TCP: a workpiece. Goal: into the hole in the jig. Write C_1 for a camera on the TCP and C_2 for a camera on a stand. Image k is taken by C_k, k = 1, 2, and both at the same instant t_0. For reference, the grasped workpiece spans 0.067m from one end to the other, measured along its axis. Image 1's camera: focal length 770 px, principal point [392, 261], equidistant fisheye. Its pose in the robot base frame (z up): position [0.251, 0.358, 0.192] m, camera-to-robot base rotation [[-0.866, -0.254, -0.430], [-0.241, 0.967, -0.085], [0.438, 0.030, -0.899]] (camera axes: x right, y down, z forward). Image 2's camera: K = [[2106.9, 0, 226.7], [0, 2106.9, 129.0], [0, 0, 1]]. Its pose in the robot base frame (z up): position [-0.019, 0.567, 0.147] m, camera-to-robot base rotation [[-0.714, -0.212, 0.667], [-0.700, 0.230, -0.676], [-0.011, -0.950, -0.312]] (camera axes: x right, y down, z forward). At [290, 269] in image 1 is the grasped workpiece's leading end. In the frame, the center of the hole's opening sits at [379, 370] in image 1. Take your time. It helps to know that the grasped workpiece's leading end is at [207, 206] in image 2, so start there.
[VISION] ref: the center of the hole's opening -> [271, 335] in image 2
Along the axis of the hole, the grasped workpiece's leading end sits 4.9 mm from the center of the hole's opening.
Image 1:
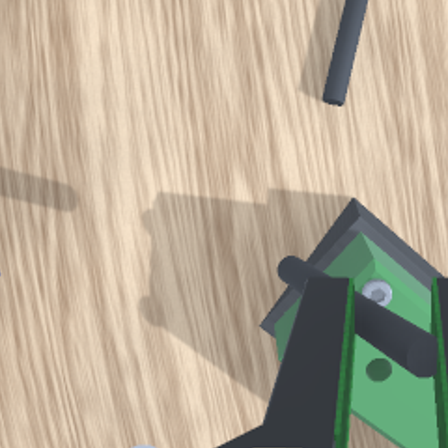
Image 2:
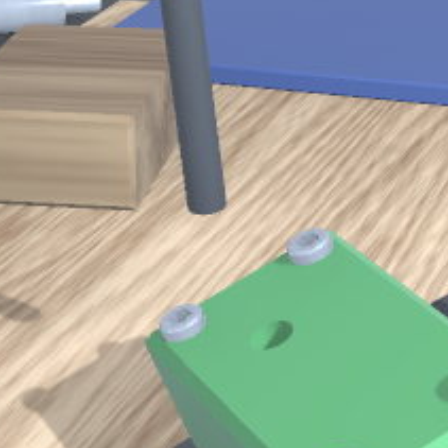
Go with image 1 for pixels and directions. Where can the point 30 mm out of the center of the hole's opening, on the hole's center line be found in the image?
[404, 437]

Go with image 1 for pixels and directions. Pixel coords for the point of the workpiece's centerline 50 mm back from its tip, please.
[380, 327]

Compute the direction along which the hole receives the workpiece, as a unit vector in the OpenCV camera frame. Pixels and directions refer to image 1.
[-0.19, -0.33, 0.92]

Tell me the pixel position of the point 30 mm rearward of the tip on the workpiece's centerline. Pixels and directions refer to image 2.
[183, 27]

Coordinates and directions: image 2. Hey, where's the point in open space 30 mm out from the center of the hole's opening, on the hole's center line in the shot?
[192, 161]

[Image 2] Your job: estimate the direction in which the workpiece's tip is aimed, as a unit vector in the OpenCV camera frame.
[0.11, 0.91, 0.41]

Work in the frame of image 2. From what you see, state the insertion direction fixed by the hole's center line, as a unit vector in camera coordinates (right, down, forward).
[0.37, 0.83, 0.43]

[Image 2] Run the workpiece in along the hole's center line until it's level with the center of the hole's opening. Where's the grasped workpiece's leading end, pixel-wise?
[218, 231]

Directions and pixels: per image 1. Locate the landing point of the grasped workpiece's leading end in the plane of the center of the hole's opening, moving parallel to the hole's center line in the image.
[289, 262]

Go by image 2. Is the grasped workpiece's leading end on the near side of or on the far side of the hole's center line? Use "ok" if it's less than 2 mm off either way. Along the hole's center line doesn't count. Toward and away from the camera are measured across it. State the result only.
Far side

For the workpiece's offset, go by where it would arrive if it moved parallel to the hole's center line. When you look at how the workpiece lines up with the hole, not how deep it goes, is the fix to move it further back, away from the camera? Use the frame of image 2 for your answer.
No

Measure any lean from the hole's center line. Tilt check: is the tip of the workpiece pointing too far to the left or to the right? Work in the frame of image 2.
left

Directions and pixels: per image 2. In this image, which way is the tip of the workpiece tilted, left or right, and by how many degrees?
Left, 15 degrees

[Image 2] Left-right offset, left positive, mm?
1 mm

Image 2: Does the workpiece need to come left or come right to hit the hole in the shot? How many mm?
Right, 1 mm
